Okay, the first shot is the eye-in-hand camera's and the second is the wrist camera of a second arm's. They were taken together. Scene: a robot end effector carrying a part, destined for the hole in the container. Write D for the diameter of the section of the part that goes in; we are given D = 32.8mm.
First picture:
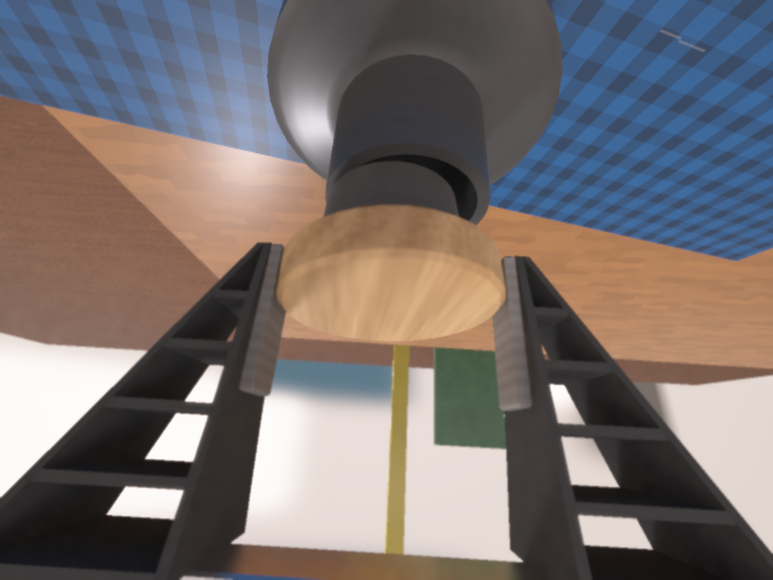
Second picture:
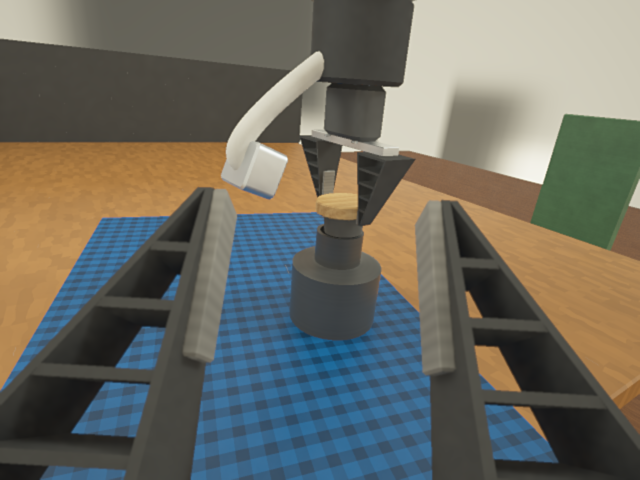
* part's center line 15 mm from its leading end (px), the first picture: [390, 264]
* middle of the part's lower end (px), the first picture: [391, 210]
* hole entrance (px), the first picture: [406, 207]
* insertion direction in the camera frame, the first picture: [0.05, -0.92, 0.39]

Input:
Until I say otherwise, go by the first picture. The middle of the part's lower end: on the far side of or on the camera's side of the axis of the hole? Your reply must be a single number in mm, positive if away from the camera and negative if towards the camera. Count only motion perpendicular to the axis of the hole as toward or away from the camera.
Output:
0

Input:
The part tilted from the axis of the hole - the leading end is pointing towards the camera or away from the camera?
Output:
away

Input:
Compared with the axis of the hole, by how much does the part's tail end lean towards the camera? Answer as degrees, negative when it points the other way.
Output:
2
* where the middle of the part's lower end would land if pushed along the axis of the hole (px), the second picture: [343, 232]

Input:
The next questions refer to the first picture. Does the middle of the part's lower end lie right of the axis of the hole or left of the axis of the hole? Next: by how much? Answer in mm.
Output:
left, 4 mm

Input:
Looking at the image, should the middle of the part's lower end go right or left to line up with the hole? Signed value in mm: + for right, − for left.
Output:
4
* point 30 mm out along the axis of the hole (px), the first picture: [401, 326]
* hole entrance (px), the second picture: [340, 230]
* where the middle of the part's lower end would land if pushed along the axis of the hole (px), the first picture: [391, 207]

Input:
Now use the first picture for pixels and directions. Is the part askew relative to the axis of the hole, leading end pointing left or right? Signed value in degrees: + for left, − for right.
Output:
3
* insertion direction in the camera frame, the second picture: [-0.08, 0.92, 0.38]
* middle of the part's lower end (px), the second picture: [343, 231]
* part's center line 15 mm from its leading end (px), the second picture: [344, 213]
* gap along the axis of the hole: 1 mm
